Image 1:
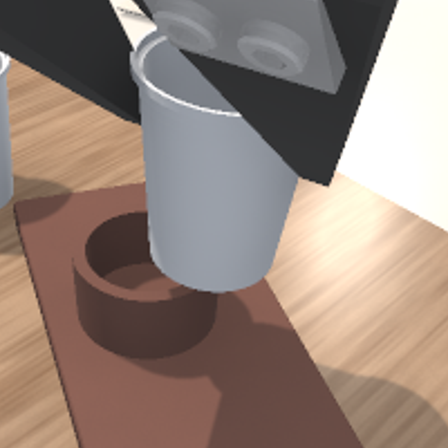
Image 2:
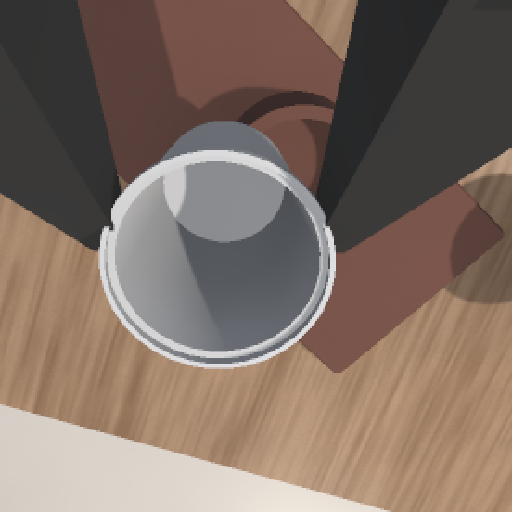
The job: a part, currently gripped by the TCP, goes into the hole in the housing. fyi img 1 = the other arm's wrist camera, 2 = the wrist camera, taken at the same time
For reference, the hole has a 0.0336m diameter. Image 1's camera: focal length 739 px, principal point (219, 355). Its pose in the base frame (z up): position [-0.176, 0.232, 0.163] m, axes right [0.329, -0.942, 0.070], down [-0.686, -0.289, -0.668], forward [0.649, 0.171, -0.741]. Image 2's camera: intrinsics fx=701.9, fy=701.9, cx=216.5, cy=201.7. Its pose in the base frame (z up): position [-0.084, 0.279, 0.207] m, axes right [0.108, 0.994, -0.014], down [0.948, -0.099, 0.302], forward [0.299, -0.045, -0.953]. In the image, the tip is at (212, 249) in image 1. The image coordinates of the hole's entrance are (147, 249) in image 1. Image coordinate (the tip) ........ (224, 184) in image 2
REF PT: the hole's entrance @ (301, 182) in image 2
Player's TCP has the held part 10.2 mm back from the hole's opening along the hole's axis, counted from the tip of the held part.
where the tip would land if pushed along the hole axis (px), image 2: (224, 173)
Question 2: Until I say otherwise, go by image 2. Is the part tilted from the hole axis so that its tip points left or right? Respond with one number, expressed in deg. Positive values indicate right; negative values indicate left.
+1.4
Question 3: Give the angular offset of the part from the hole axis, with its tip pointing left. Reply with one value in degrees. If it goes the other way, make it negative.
-1.4
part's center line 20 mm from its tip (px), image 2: (221, 211)
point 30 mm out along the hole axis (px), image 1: (147, 153)
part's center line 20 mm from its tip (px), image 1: (219, 182)
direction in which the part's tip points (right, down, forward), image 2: [0.04, -0.32, 0.95]
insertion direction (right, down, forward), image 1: [-0.07, 0.67, 0.74]
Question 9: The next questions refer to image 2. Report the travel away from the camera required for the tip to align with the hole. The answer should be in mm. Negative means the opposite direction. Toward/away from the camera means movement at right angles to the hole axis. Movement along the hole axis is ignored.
+6.2
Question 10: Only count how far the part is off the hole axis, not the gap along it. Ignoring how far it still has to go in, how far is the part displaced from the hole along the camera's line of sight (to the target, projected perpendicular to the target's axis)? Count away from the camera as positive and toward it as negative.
-6.2 mm
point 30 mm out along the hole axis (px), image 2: (315, 220)
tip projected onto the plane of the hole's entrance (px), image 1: (209, 279)
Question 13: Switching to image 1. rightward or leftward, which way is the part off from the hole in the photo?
rightward
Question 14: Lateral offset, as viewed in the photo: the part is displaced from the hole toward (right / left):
Right
